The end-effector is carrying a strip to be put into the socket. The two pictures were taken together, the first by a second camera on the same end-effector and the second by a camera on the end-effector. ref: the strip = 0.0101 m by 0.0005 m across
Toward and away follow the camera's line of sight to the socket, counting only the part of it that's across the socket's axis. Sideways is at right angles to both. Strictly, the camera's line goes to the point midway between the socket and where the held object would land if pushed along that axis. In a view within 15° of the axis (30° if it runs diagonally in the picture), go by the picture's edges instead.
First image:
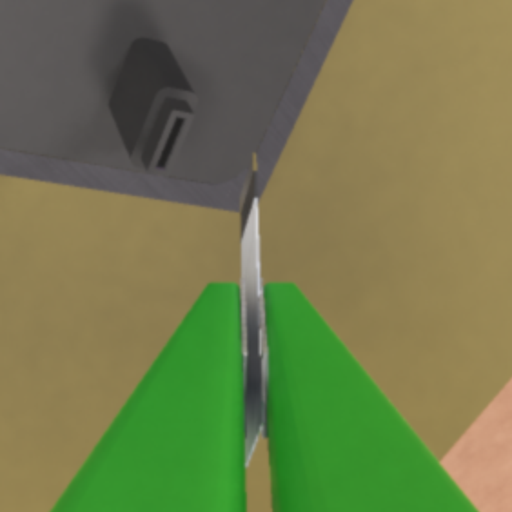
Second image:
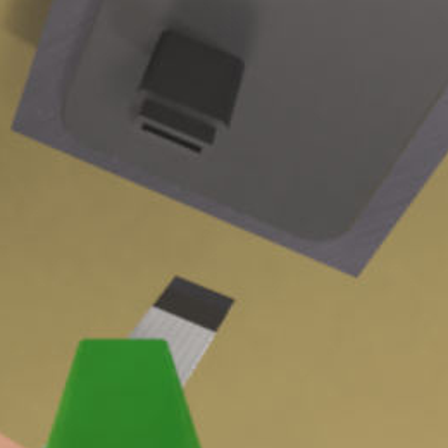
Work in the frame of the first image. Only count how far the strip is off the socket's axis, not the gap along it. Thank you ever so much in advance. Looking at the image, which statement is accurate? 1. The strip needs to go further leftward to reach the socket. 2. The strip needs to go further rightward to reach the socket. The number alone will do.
1

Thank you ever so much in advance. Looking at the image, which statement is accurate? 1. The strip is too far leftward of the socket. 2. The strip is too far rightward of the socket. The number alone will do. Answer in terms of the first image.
2

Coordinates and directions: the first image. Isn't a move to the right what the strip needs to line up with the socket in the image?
No

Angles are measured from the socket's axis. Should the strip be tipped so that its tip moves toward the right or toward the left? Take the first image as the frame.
Its tip should move toward the left.

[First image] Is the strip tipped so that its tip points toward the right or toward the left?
Its tip points toward the right.

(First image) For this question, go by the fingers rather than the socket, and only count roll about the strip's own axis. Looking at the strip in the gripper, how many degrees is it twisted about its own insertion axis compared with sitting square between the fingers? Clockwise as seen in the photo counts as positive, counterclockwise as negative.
12°

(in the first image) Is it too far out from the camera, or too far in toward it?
Too far in toward the camera, 8.7 mm.

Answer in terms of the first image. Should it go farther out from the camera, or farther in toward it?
Farther out from the camera, 8.7 mm.

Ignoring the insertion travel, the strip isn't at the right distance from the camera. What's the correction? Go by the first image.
Move it farther from the camera.

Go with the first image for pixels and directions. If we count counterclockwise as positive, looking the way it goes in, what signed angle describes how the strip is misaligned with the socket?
12°

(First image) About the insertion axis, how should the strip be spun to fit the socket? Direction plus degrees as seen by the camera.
CW 12°

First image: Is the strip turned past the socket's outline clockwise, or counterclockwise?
counterclockwise
